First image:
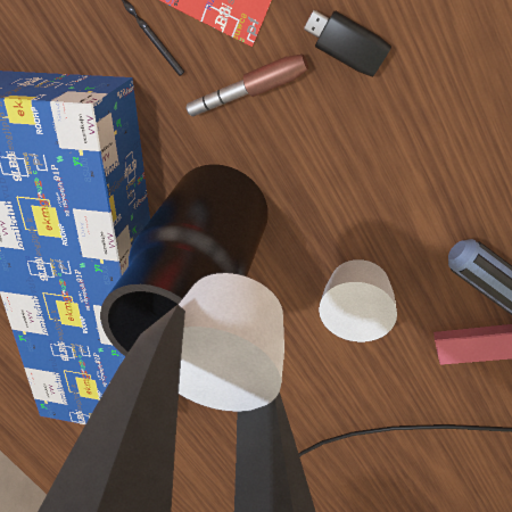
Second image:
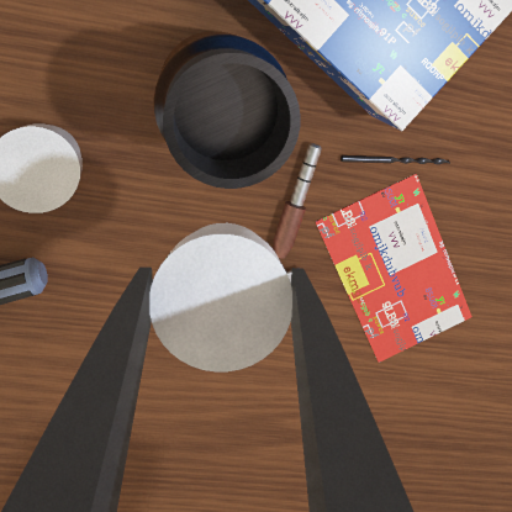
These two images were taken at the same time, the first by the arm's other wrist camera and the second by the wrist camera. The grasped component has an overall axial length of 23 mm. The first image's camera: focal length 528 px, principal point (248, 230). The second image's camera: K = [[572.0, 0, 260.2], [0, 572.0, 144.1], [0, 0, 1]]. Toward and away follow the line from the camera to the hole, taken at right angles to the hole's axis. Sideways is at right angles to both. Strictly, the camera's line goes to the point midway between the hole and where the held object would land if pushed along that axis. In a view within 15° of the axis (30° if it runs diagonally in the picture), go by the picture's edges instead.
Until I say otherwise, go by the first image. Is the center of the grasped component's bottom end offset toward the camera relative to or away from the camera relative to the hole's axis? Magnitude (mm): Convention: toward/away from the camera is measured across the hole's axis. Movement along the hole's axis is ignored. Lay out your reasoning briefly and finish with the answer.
Leading end at (235, 308), hole at (153, 330)
Gap along the axis ≈ 11.4 mm
Pushed straight in, it lands at (244, 286)
Its miss has a component of 78.4 px toward the camera
Scale that way ≈ 2.18 px/mm
Offset = 78.4 / 2.18 = 36.0 mm
Answer: toward, 36.0 mm
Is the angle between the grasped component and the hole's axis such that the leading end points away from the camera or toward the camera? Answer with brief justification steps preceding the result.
If it were straight, the grasped component would be seen about 42° from end-on
It's seen about 49° from end-on
Its back end leans 49 - 42 = 7° away from the camera, so its leading end points toward the camera
Answer: toward
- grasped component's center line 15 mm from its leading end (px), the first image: (222, 348)
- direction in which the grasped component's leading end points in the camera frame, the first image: [0.22, -0.62, 0.75]
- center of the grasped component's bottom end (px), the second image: (223, 271)
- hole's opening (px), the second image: (232, 122)
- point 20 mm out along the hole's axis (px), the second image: (239, 136)
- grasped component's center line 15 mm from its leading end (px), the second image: (222, 291)
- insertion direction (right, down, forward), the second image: [-0.14, -0.21, 0.97]
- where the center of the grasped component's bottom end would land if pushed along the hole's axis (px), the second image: (221, 255)
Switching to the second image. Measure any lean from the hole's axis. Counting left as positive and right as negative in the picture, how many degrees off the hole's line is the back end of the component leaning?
4°
